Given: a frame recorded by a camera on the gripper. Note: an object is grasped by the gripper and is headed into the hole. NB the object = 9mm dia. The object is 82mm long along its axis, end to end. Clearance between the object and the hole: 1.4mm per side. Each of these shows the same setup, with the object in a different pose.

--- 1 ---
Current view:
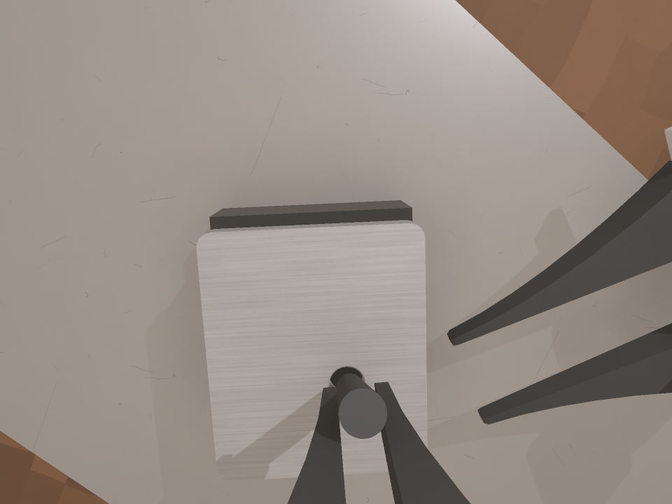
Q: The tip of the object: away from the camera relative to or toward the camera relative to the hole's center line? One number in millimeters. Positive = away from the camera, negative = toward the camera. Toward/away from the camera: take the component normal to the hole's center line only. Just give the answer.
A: -1.2

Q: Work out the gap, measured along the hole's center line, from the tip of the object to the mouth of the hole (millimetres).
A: 5.7 mm

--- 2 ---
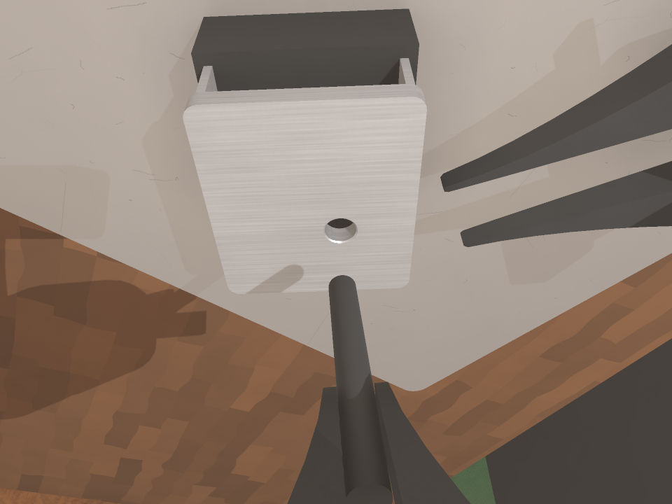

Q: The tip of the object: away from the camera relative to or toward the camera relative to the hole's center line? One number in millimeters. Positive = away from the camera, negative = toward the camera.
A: -4.2

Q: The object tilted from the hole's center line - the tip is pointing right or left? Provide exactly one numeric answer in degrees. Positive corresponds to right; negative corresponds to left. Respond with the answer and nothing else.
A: -2

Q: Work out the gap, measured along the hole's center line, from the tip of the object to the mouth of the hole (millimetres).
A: 30.9 mm

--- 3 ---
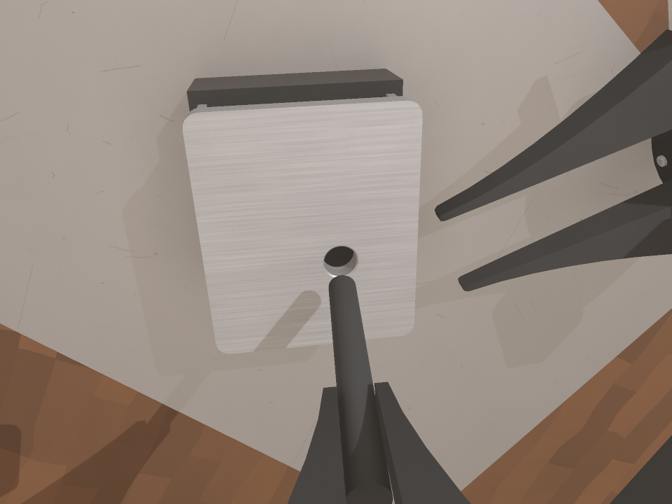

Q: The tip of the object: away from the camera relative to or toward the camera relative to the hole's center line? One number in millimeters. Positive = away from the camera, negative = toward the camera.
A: +0.5

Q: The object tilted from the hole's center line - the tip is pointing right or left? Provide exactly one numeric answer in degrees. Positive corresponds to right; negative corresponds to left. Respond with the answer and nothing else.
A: +4

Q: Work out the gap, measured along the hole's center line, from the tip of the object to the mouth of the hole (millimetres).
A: 16.0 mm

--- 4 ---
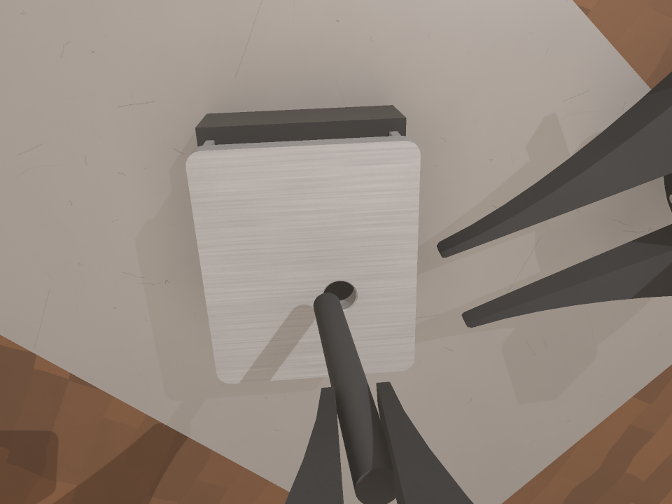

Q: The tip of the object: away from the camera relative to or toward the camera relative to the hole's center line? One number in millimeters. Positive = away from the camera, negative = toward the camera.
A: -4.9

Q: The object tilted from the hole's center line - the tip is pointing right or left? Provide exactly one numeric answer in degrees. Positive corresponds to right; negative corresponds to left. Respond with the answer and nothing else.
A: -4

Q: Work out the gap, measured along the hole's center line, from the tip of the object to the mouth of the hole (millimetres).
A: 13.3 mm

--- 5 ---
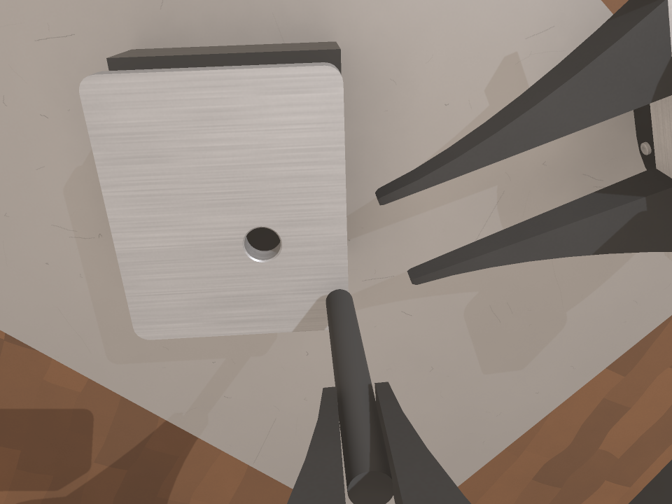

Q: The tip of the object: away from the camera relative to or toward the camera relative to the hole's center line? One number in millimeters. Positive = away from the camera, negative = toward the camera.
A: +17.3

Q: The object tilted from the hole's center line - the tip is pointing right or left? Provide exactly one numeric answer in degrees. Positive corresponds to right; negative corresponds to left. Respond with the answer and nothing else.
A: -1

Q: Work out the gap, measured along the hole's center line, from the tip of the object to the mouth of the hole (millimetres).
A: 6.7 mm

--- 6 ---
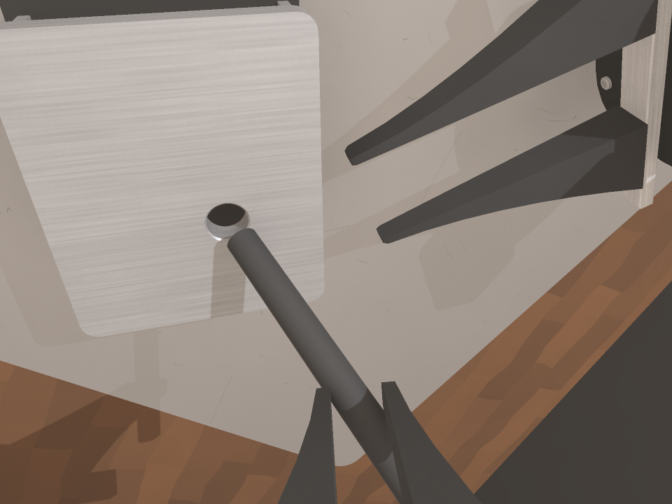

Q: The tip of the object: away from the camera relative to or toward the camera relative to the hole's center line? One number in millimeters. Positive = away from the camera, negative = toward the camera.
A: +3.5

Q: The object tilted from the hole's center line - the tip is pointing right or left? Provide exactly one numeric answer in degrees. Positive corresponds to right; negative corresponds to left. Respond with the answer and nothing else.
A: -20

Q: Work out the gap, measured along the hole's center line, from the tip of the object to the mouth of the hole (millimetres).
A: 4.6 mm

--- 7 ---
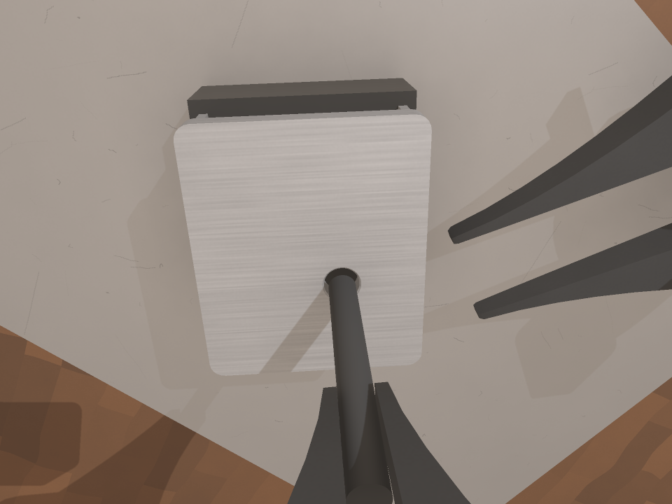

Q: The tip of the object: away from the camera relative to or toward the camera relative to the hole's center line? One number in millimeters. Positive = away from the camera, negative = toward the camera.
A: 0.0

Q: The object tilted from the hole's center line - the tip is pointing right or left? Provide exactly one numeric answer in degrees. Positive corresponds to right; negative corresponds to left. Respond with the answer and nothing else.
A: 0

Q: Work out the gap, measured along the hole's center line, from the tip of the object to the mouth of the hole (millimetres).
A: 1.7 mm

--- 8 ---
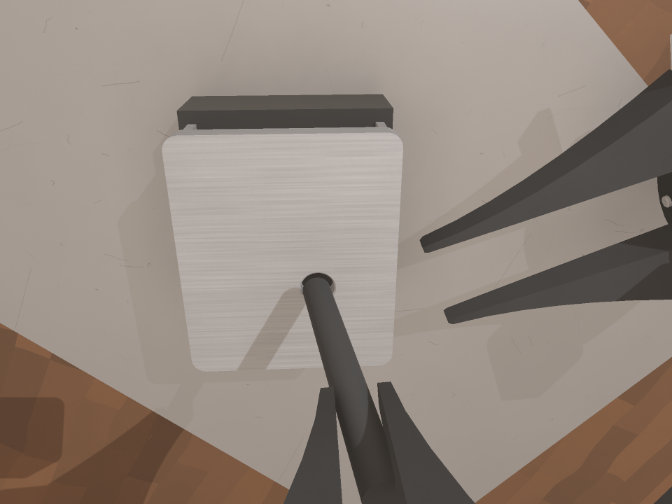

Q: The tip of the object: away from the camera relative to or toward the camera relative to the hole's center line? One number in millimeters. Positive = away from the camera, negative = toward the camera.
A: -6.5

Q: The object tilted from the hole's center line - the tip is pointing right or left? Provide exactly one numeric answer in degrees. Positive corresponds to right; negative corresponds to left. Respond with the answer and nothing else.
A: -8

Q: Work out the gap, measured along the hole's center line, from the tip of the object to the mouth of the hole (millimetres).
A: 12.2 mm
